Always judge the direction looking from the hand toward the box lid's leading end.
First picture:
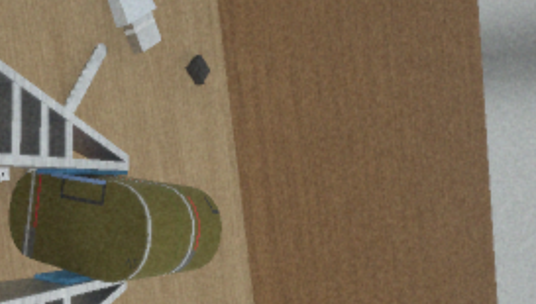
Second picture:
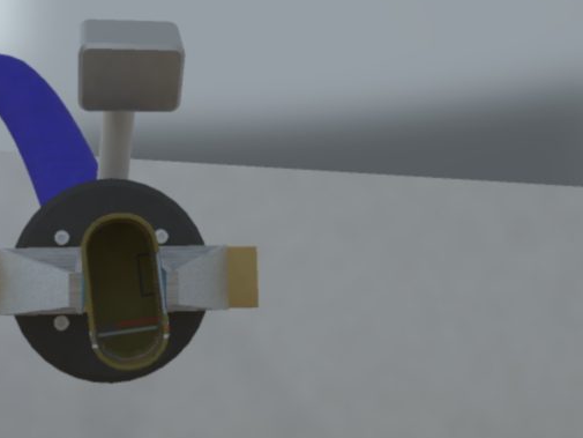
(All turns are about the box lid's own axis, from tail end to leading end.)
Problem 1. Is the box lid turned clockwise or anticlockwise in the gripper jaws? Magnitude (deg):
6.5° clockwise
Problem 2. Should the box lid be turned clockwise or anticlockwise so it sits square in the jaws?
anticlockwise
